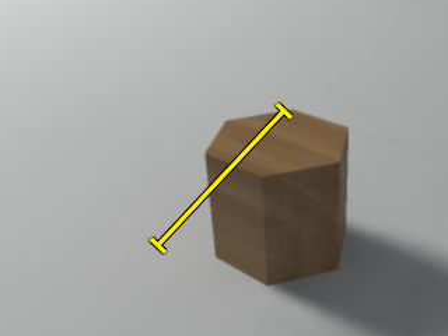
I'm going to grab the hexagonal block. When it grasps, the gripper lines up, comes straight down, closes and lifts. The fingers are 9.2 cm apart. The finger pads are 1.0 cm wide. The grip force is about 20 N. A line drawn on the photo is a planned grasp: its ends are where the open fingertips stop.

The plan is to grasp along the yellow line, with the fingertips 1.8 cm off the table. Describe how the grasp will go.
A finger catches its edge, and pushes it aside.
